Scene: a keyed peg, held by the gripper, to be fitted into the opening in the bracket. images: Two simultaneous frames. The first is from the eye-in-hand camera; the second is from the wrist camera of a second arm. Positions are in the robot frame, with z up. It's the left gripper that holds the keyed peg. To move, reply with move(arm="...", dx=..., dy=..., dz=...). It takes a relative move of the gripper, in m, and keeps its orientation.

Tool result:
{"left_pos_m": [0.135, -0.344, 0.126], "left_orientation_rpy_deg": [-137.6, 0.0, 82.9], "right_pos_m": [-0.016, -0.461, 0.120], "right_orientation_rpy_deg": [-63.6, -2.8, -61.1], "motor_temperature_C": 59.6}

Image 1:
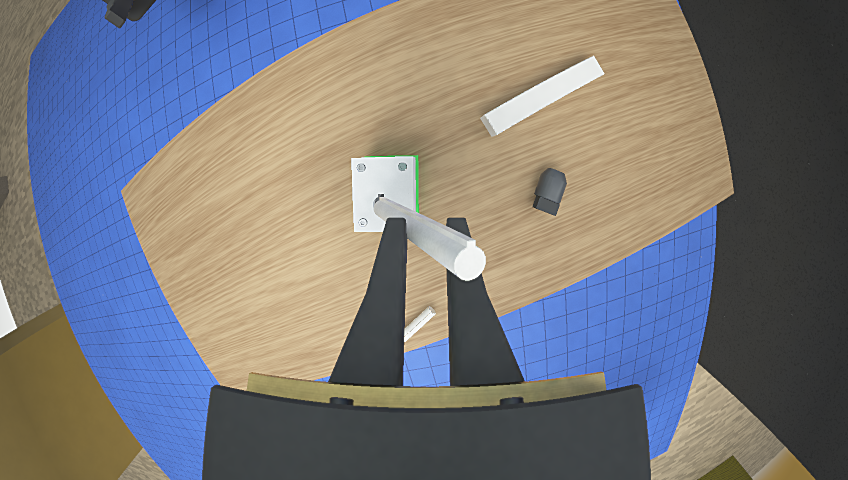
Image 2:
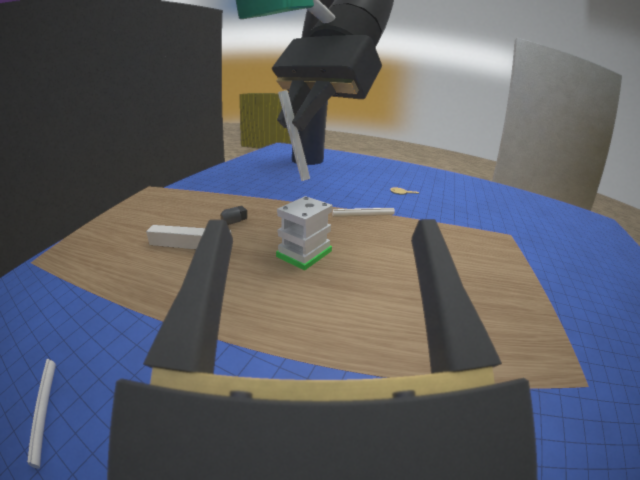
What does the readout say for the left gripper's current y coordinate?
-0.344 m
